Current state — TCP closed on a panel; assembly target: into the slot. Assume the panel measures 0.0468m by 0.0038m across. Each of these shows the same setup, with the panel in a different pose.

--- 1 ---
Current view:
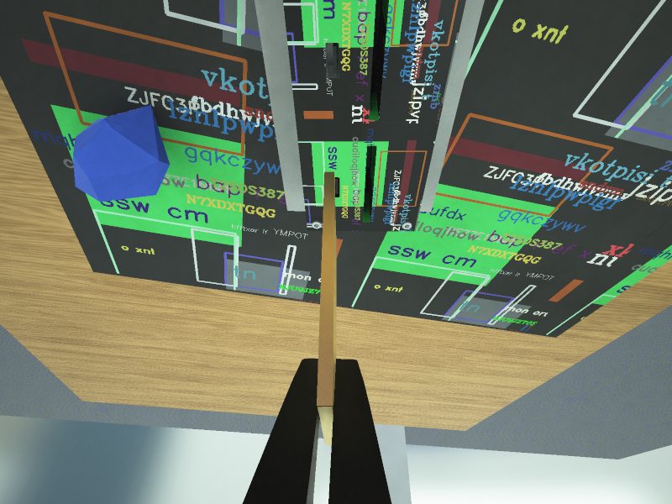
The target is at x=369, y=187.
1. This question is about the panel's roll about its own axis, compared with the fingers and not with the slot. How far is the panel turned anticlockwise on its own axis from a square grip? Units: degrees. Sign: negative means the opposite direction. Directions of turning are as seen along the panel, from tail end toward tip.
0

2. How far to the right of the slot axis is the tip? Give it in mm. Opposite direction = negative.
-17.5

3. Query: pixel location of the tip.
x=331, y=214

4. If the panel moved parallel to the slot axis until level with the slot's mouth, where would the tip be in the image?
x=333, y=175

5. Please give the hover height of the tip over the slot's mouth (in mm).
27.0 mm

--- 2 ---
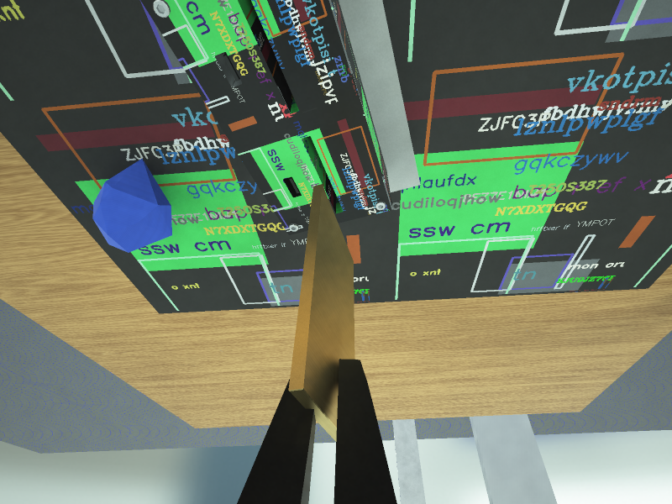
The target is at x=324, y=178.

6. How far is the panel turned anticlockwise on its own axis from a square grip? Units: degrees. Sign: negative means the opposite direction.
17

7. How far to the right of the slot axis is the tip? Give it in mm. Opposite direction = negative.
5.5

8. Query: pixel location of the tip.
x=335, y=226

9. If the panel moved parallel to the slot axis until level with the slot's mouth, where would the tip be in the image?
x=335, y=187

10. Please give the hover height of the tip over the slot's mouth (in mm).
27.7 mm

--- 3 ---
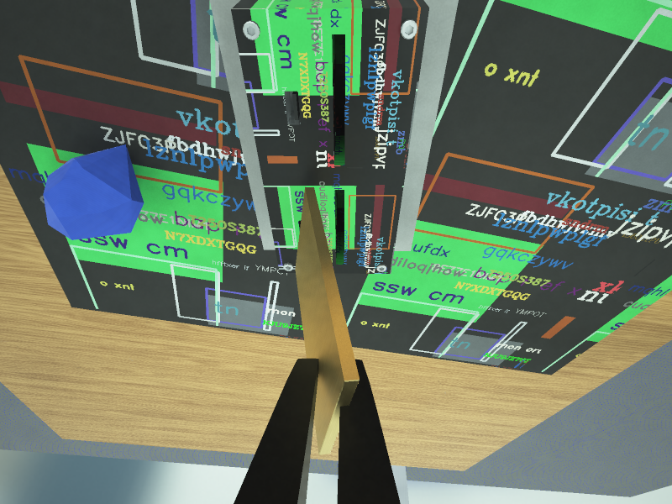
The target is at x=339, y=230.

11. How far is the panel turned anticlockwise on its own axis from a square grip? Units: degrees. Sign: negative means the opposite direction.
-10

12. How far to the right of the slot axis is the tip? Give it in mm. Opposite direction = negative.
-16.6

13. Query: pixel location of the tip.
x=303, y=231

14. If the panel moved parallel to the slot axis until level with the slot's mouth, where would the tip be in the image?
x=305, y=219

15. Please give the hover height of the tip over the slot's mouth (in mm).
8.8 mm

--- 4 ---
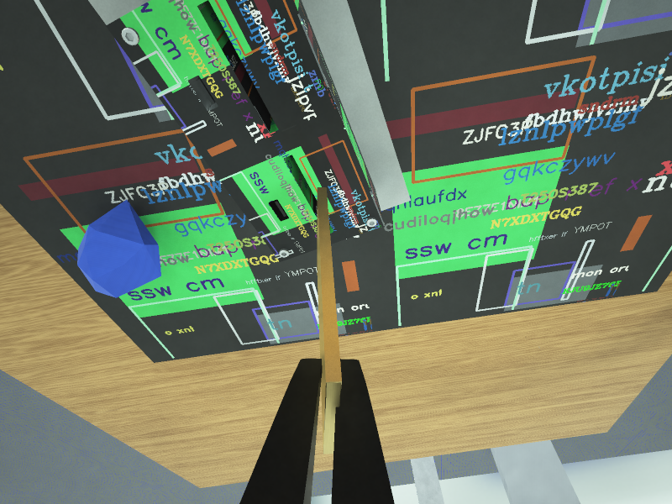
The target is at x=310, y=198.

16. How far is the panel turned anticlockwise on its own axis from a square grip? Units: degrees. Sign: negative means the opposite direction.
-3

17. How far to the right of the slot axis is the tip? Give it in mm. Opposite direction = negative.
4.3

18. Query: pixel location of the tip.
x=321, y=231

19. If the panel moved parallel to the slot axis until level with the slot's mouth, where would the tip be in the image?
x=320, y=210

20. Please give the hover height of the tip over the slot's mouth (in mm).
16.3 mm

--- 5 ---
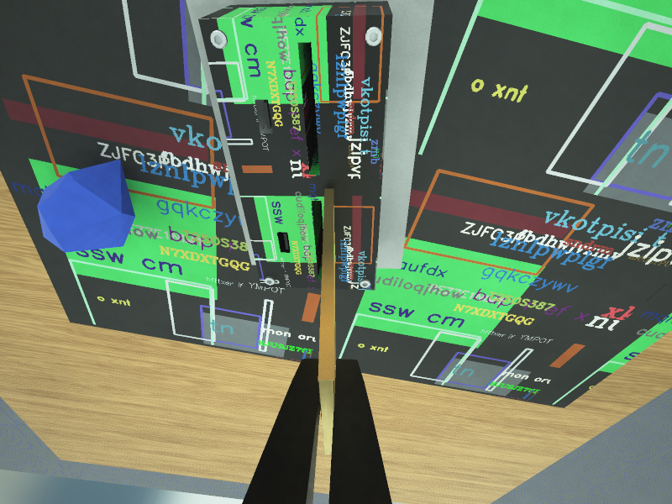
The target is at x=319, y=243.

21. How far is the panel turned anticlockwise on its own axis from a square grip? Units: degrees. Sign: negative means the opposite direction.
0

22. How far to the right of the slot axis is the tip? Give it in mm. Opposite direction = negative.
4.2

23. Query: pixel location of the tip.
x=330, y=232

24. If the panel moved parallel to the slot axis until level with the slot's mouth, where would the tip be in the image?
x=330, y=231

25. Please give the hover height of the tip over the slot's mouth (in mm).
0.6 mm

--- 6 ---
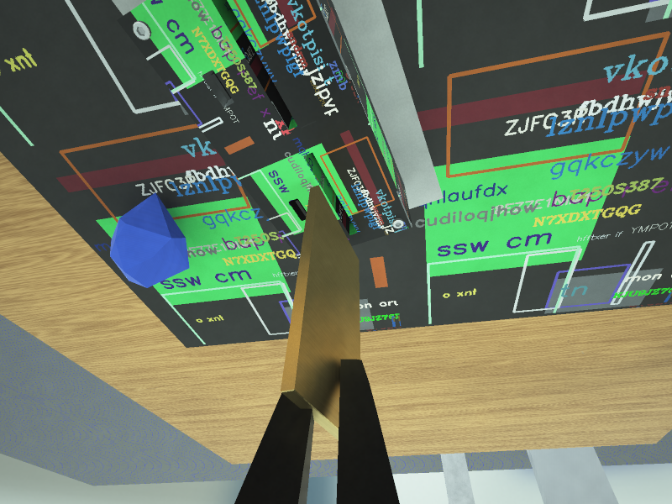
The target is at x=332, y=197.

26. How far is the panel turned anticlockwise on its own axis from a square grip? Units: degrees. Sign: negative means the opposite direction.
22

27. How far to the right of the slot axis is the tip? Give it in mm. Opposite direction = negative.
2.3

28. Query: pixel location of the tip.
x=336, y=226

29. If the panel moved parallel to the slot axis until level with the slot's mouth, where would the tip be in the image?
x=337, y=214

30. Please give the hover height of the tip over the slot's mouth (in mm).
8.5 mm

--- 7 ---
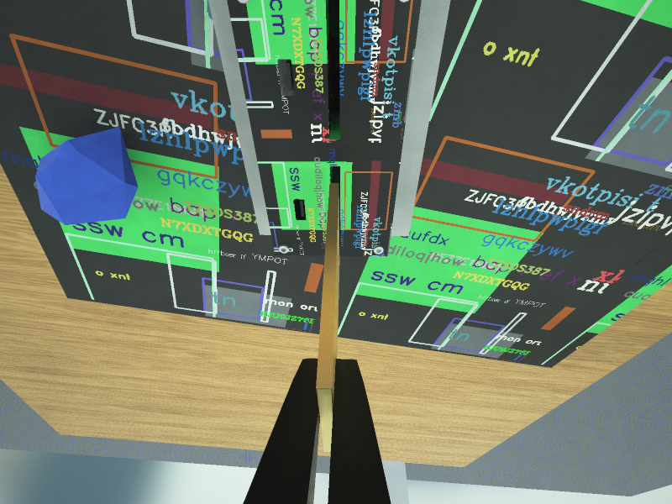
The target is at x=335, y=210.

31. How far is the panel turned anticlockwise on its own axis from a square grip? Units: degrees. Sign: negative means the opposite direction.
0

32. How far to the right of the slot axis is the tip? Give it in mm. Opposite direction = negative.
0.0

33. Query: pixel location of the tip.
x=335, y=226

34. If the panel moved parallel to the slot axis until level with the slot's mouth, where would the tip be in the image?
x=335, y=210

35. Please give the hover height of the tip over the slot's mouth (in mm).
12.0 mm

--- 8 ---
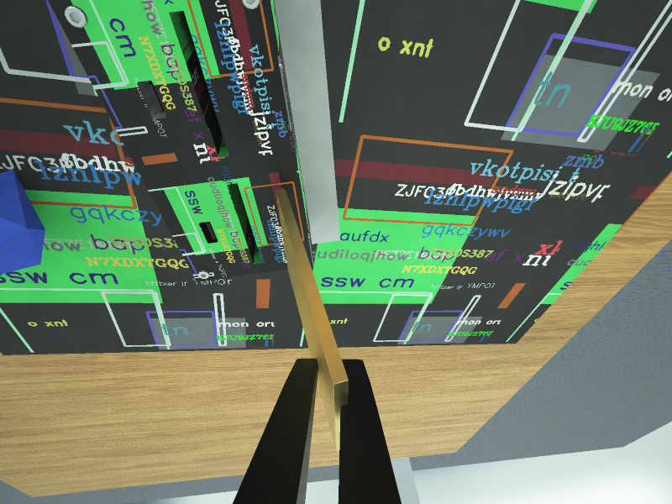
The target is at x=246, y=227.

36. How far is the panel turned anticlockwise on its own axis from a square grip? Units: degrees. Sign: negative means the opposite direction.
0

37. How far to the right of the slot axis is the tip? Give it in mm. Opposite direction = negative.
17.7

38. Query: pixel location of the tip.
x=286, y=233

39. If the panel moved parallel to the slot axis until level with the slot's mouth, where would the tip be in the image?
x=286, y=224

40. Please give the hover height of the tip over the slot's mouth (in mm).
5.8 mm
